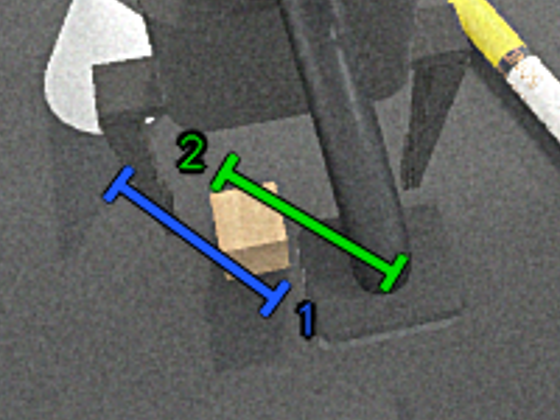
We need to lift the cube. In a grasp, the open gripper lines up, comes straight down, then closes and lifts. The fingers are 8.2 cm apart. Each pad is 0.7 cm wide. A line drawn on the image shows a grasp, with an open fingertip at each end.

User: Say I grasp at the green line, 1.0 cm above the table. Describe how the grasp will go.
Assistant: It slips out as the fingers close.
